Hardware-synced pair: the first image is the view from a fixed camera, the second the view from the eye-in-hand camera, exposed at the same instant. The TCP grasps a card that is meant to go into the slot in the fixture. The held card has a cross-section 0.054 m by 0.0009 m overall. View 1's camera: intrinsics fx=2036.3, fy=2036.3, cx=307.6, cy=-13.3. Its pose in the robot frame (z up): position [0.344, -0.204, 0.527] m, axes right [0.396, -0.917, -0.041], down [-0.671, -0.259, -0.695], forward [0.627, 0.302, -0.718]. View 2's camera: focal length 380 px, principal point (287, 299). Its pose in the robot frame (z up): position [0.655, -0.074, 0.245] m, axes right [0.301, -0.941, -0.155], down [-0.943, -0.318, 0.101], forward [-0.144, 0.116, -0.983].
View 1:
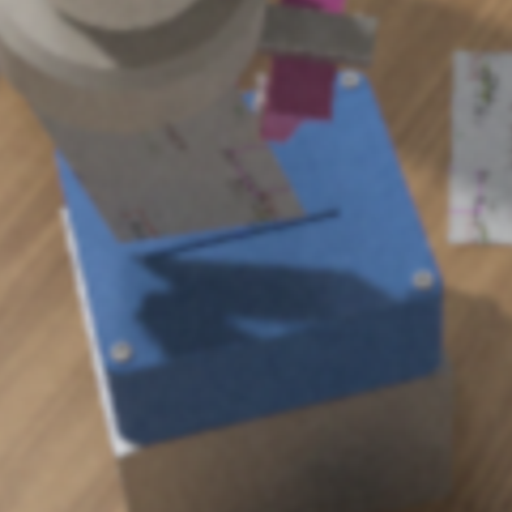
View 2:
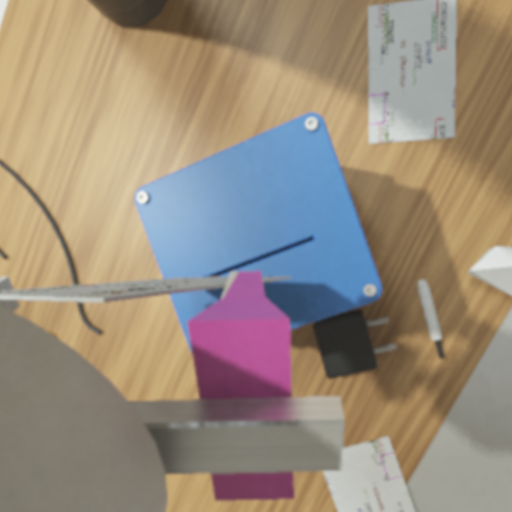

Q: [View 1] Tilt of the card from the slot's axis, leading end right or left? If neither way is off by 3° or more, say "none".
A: Right
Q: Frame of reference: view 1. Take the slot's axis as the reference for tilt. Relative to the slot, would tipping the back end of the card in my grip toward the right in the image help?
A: Yes
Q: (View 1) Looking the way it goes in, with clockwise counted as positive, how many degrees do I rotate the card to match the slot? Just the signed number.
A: -19
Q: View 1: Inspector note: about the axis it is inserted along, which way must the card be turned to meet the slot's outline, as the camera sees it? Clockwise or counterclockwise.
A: counterclockwise
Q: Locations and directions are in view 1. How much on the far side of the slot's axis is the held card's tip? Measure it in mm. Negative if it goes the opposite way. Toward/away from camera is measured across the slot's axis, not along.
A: -6.0
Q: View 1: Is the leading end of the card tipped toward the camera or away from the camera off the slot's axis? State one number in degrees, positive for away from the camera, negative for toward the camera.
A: -3
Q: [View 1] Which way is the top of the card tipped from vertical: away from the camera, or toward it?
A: away
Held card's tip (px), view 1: (211, 229)
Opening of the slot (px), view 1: (244, 233)
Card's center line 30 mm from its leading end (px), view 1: (170, 161)
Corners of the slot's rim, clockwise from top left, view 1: (150, 253), (335, 210), (337, 214), (151, 257)
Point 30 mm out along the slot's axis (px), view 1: (237, 164)
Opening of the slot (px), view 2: (256, 259)
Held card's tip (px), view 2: (233, 277)
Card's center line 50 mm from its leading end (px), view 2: (143, 286)
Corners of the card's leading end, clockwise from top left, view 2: (185, 277), (288, 276), (288, 278), (185, 279)
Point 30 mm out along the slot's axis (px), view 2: (237, 259)
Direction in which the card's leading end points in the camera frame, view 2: [0.42, -0.10, 0.90]
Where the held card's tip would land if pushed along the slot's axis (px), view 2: (240, 276)
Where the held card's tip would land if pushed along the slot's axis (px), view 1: (214, 254)
